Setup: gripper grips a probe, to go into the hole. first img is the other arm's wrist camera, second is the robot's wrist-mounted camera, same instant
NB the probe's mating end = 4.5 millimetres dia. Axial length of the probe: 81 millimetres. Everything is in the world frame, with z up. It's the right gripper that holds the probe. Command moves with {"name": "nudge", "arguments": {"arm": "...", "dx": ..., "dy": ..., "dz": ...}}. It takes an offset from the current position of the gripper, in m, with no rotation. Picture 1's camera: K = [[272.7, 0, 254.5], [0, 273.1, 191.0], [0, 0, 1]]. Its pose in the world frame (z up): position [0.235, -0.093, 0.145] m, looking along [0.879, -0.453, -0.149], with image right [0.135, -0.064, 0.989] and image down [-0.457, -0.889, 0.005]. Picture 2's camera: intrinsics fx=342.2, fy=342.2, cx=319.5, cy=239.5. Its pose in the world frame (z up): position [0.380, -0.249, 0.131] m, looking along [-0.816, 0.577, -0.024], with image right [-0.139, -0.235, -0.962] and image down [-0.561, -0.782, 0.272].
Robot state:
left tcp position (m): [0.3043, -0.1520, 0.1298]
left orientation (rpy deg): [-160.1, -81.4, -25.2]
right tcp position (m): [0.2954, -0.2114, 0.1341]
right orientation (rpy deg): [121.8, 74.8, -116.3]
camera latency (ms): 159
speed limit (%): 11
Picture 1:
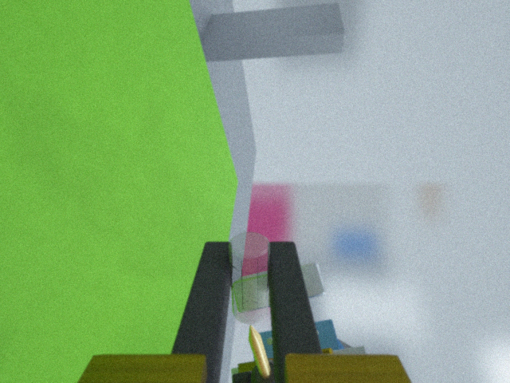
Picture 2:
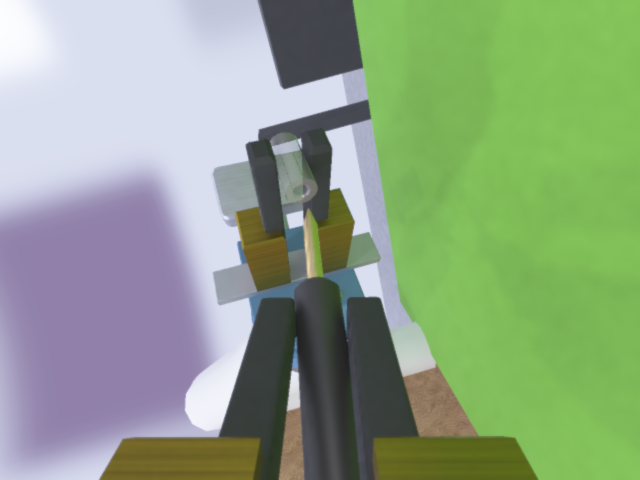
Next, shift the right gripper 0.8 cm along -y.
{"name": "nudge", "arguments": {"arm": "right", "dx": 0.0000, "dy": -0.0080, "dz": 0.0000}}
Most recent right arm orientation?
[121.8, 74.8, -116.3]
